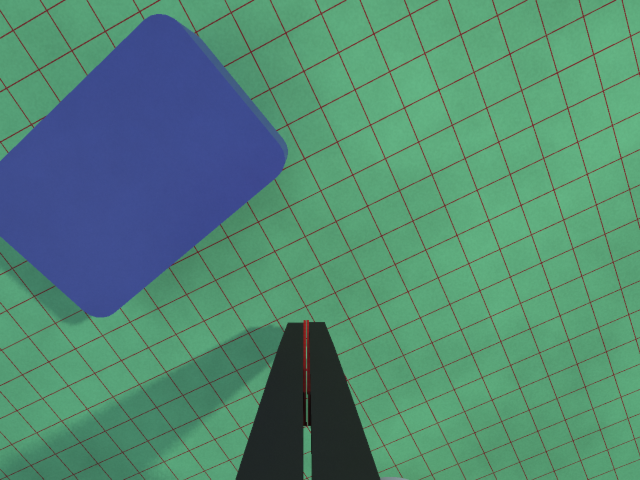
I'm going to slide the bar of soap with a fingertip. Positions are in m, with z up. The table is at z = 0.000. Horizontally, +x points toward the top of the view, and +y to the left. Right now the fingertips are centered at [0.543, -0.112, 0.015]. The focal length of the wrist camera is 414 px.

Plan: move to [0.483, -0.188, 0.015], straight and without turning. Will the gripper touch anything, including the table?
No
